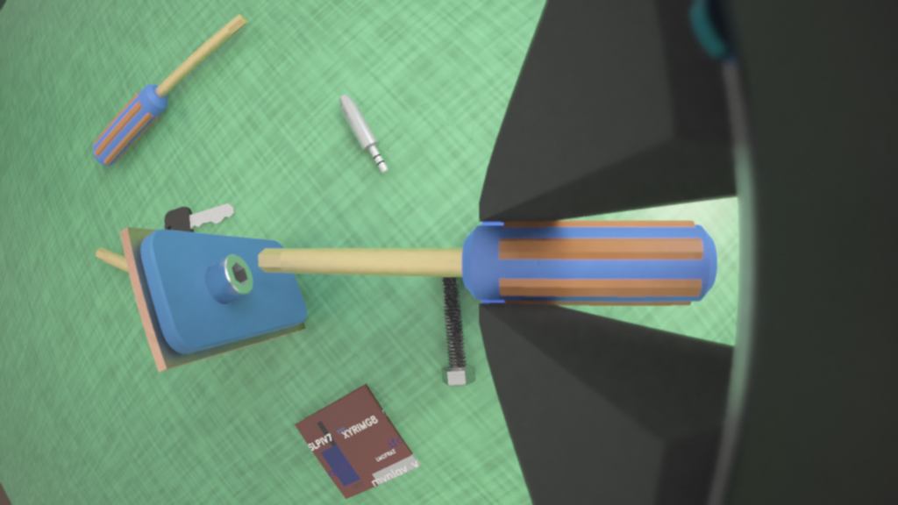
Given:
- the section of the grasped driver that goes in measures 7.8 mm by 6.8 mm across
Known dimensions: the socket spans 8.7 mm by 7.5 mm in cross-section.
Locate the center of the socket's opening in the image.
[239, 273]
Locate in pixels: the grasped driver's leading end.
[264, 260]
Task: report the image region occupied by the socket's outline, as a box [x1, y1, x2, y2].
[232, 262, 247, 284]
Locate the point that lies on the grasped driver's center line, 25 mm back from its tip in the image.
[326, 261]
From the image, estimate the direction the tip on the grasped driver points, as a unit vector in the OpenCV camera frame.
[-0.96, 0.00, 0.28]
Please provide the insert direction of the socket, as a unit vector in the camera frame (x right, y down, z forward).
[-0.91, 0.39, 0.13]
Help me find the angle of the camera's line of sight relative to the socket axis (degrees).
56.0
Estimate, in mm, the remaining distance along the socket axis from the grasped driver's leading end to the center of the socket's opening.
11.3 mm
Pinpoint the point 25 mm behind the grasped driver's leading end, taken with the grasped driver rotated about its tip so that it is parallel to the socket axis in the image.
[325, 229]
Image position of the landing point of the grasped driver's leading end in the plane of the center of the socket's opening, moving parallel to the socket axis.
[239, 273]
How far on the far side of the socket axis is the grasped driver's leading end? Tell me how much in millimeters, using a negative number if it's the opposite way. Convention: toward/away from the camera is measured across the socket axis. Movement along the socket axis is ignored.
-0.1
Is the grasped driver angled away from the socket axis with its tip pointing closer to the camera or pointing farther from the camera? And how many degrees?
13.9° farther
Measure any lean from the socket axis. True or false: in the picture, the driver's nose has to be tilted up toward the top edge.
False
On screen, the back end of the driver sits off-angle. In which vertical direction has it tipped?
Down
